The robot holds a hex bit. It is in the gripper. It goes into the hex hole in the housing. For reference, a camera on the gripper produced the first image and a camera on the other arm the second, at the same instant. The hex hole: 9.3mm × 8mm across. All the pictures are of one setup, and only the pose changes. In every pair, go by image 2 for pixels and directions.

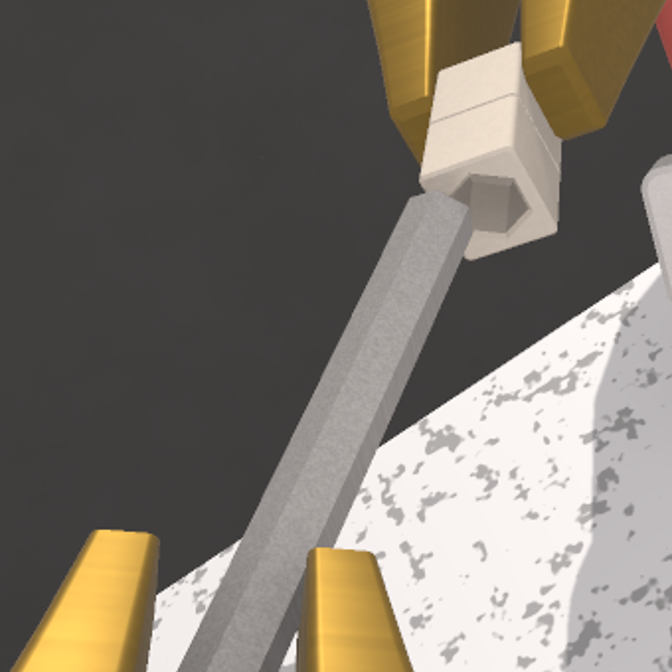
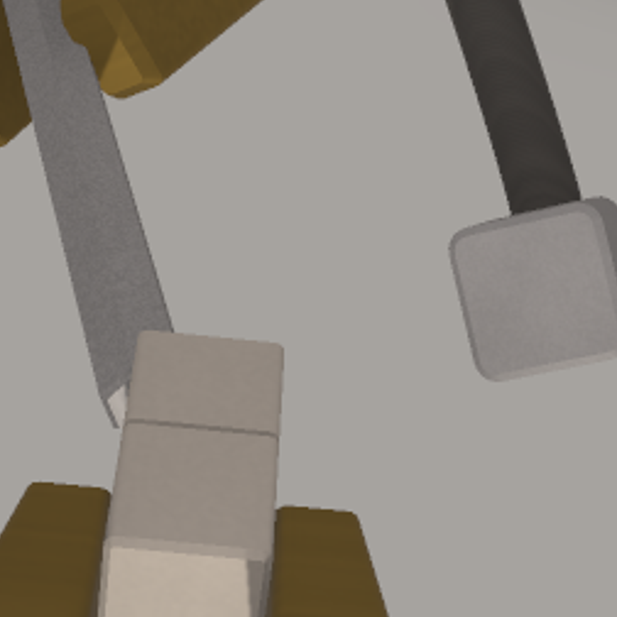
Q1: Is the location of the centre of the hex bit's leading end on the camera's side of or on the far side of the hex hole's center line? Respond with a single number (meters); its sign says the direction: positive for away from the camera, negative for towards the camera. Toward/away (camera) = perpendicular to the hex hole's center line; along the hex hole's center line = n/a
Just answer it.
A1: 0.002
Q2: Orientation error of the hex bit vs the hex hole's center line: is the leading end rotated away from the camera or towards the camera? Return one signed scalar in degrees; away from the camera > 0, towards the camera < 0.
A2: 2
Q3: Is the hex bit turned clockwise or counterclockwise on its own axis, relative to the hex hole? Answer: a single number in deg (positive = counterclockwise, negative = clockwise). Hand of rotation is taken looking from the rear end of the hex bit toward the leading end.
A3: -21
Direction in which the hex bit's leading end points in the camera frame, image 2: [0.28, 0.52, -0.81]

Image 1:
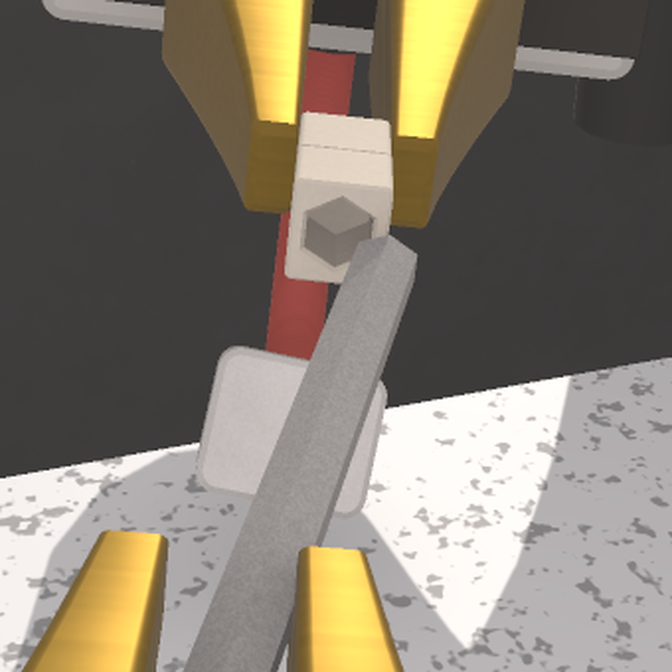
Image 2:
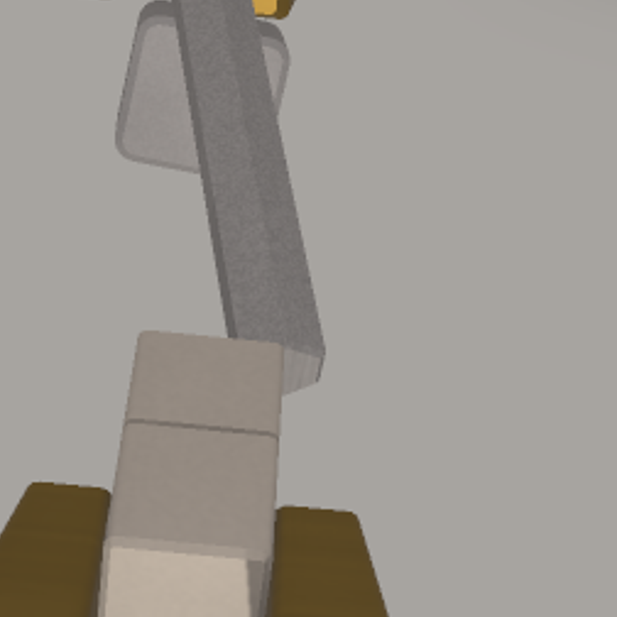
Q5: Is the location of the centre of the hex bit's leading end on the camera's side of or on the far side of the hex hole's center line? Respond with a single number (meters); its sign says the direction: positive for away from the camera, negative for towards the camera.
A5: -0.001
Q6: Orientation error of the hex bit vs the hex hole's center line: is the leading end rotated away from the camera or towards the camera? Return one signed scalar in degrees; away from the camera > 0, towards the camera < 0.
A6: 15
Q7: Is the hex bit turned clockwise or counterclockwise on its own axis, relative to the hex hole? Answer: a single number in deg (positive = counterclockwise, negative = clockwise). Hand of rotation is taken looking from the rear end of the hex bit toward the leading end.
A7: 0
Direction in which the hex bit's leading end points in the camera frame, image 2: [0.18, 0.68, -0.71]

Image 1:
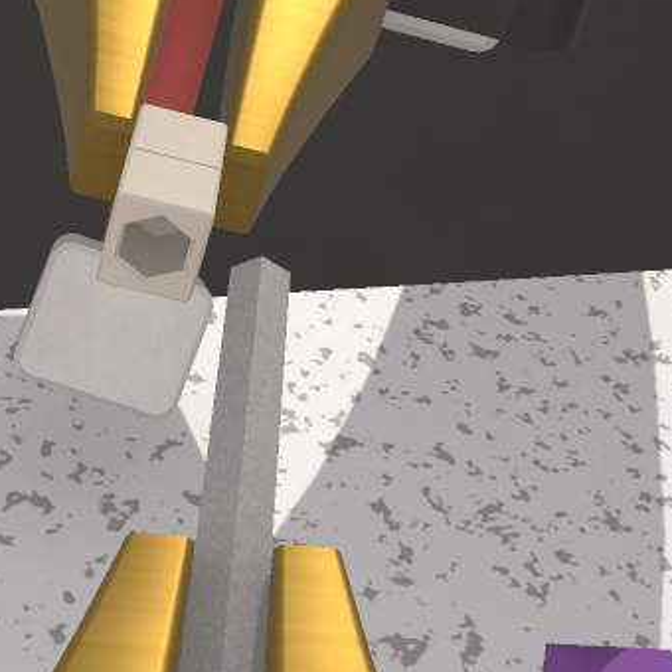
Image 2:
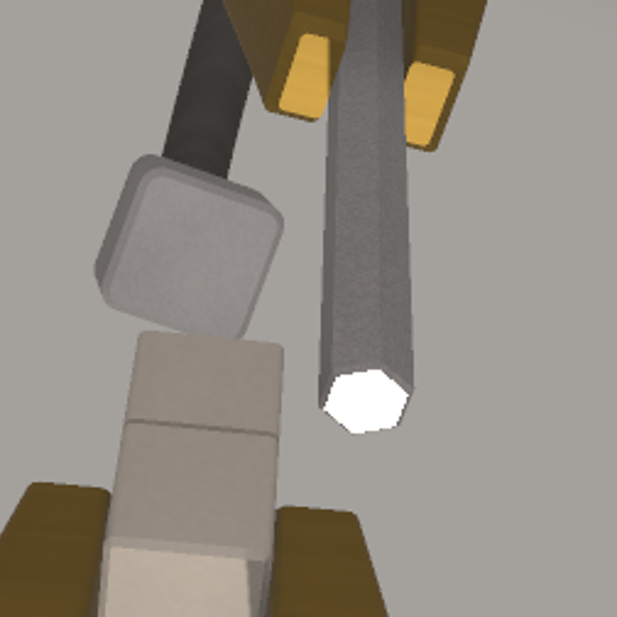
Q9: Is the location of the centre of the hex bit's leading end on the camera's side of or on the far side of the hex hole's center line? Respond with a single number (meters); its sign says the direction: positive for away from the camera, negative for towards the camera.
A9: 0.000
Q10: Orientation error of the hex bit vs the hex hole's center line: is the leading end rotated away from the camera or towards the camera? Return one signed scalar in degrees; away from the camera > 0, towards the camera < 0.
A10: 0
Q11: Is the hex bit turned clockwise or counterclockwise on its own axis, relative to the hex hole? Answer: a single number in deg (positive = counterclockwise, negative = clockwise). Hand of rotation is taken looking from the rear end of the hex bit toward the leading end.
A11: 10
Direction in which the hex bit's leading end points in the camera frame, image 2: [-0.01, 0.47, -0.88]

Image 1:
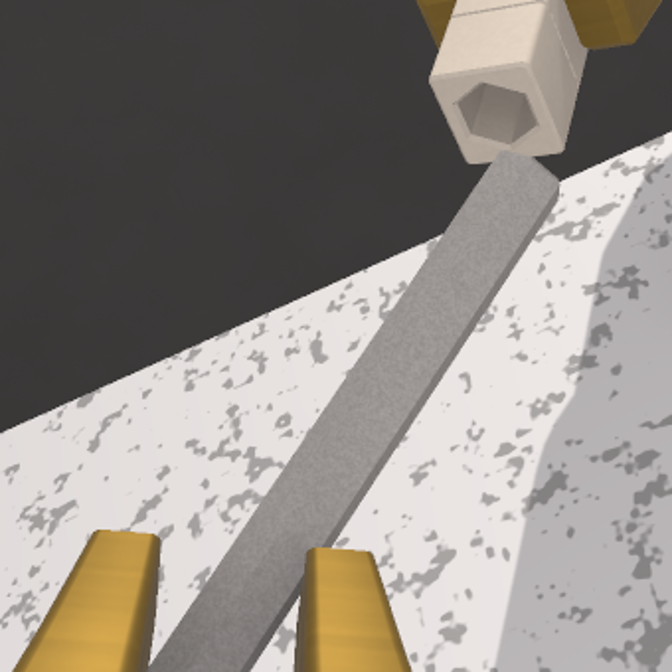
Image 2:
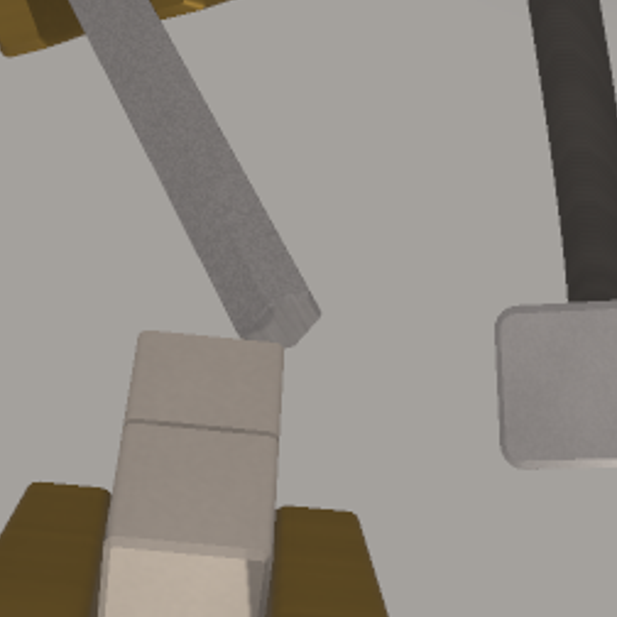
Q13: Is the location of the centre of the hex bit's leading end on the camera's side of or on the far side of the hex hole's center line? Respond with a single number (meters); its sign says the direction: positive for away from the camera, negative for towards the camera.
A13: 0.000
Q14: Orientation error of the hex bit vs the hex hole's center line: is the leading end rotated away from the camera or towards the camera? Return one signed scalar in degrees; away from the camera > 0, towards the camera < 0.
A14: 12
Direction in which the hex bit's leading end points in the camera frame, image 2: [0.42, 0.62, -0.67]

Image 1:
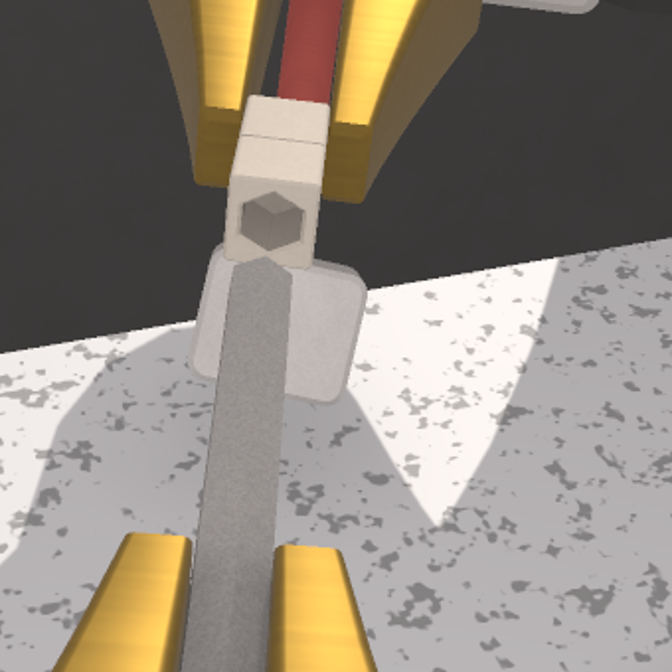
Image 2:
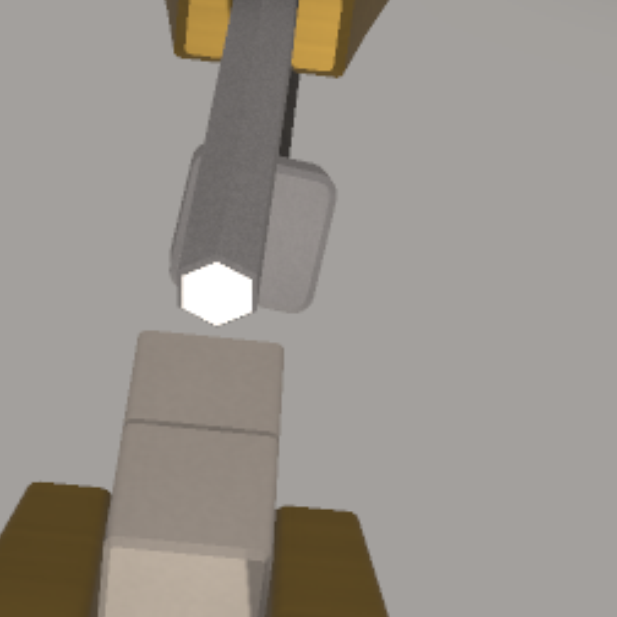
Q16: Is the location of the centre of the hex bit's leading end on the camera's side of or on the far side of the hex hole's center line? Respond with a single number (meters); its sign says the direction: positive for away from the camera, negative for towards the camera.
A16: 0.001
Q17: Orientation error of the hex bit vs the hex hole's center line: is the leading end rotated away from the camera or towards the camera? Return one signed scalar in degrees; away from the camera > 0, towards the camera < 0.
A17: 0
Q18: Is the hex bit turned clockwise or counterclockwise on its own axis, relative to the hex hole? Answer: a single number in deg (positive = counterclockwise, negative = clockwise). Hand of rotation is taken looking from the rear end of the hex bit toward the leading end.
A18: -5
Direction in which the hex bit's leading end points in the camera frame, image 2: [-0.04, 0.46, -0.88]

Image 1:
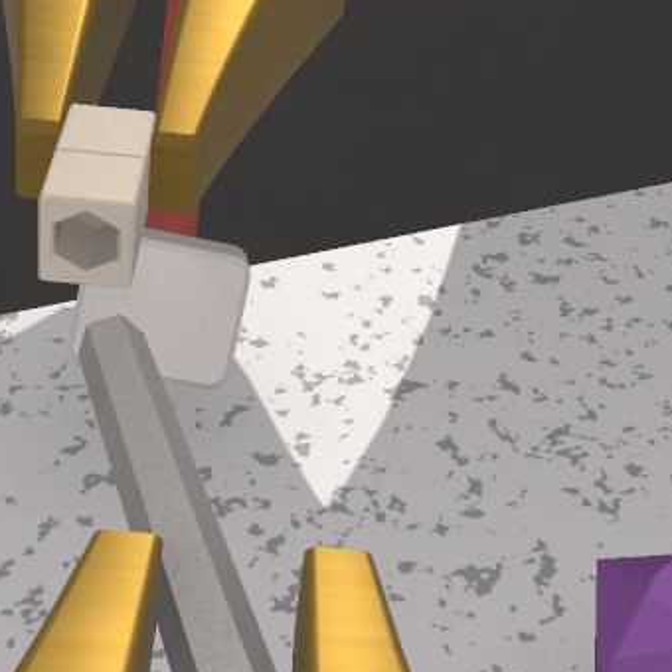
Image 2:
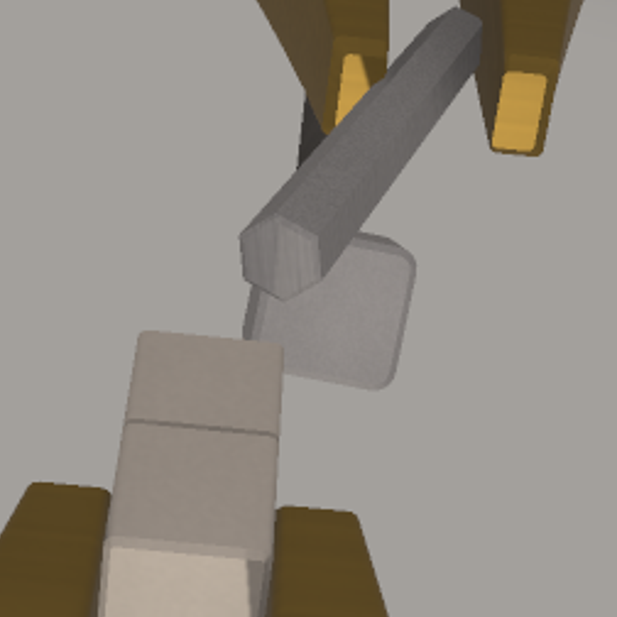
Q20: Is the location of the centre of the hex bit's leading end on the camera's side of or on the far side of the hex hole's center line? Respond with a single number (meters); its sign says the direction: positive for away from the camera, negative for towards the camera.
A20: -0.006
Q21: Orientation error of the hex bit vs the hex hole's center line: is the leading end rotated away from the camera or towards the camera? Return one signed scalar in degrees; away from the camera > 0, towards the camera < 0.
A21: -13
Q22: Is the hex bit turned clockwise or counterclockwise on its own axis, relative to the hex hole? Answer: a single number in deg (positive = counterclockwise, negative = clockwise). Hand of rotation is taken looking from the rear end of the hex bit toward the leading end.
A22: -14
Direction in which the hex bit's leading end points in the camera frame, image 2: [-0.26, 0.22, -0.94]
